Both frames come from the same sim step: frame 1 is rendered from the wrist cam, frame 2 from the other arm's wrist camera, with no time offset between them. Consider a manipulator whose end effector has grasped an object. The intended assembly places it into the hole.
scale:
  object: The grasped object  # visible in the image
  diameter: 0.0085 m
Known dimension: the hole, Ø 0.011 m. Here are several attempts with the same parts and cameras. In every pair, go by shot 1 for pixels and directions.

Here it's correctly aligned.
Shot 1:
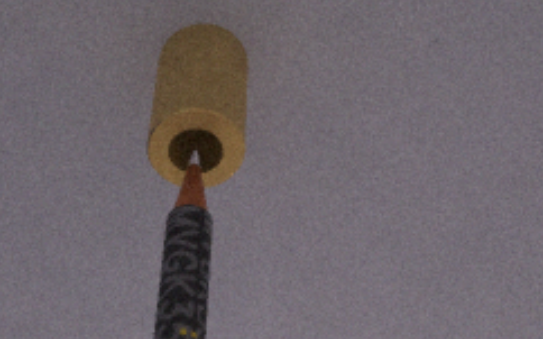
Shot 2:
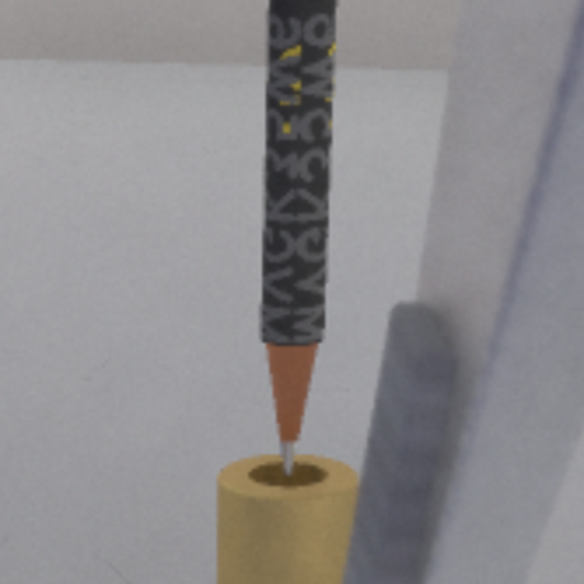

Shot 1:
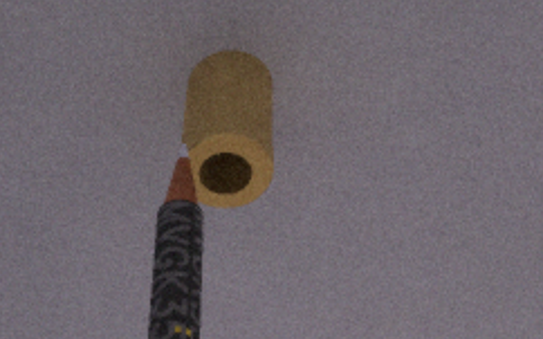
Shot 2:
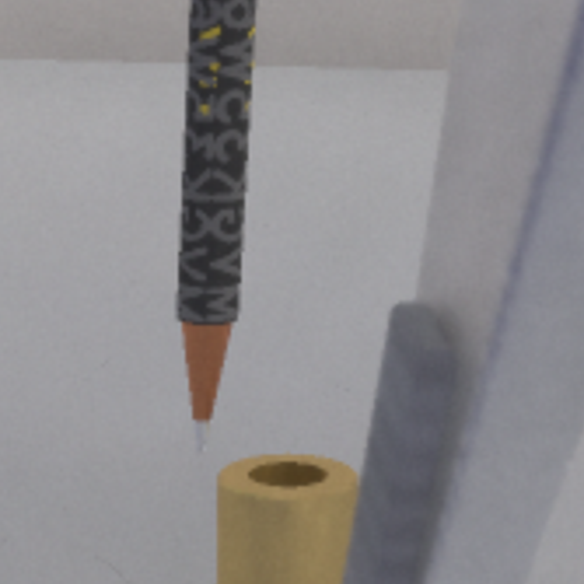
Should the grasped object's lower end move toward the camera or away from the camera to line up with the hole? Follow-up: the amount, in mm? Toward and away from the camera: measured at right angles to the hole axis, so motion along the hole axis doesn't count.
away, 8.9 mm
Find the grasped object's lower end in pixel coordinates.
(184, 145)

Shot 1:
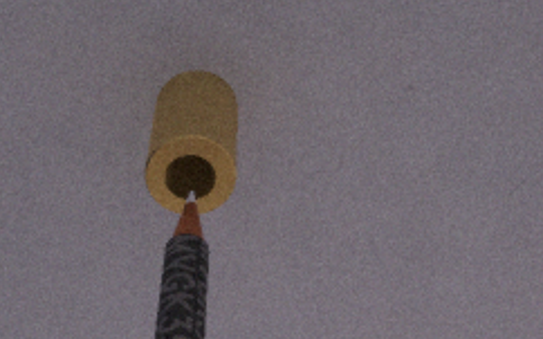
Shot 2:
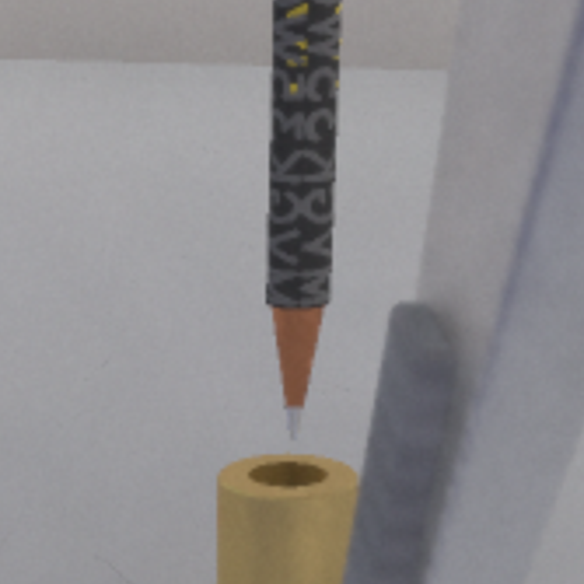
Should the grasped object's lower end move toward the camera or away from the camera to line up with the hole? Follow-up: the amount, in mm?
toward, 0.2 mm
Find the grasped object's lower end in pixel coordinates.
(191, 193)

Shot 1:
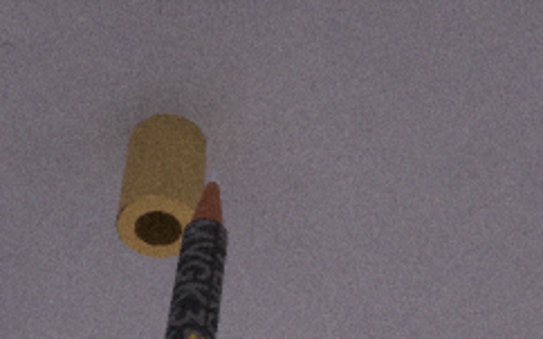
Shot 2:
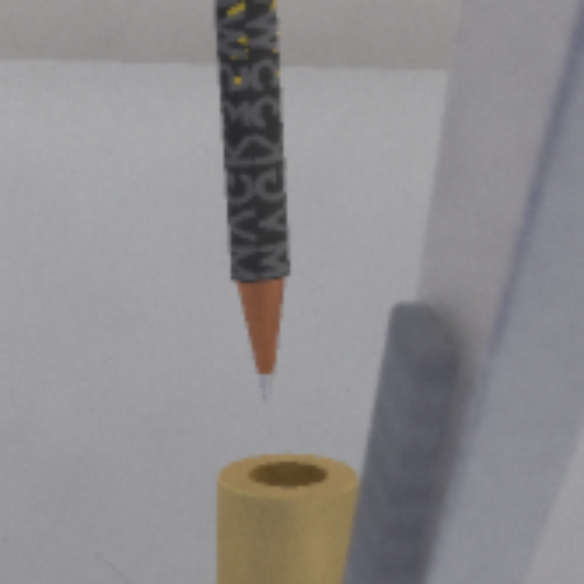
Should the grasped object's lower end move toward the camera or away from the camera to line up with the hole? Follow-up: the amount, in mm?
away, 20.8 mm
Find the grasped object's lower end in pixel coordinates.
(214, 171)

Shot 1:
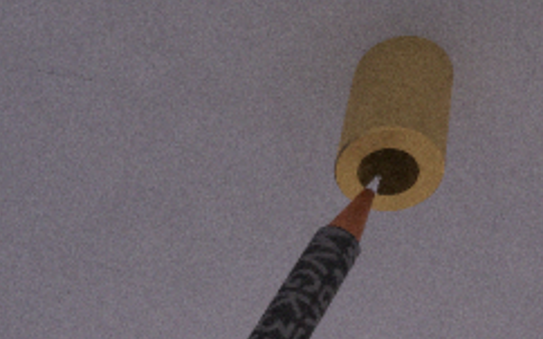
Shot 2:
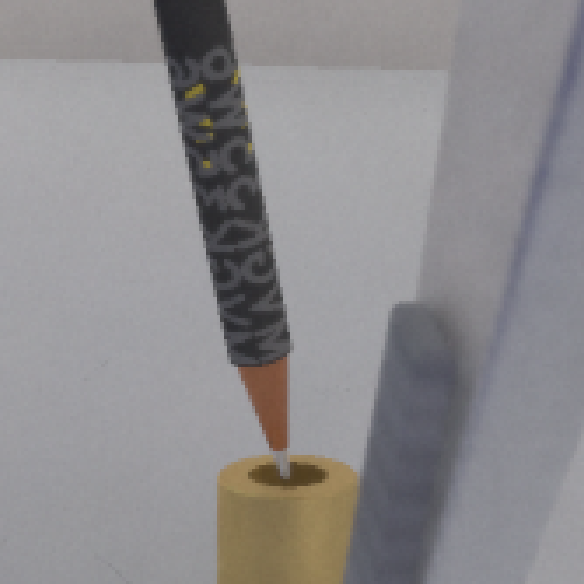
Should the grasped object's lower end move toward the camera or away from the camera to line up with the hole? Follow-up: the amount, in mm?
toward, 1.1 mm
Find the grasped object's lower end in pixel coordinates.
(378, 177)

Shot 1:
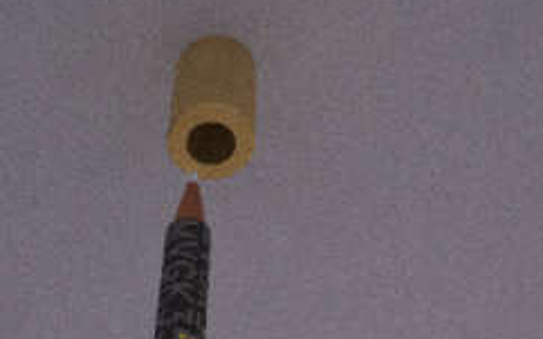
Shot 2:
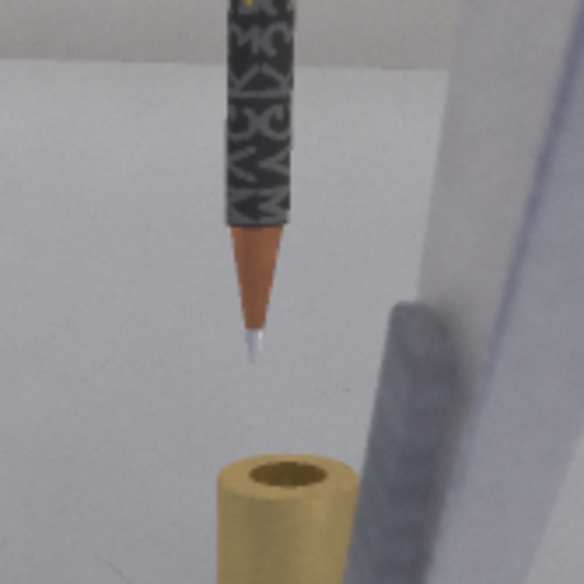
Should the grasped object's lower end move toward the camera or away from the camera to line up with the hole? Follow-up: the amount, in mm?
away, 4.3 mm
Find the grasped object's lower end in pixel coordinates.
(193, 171)
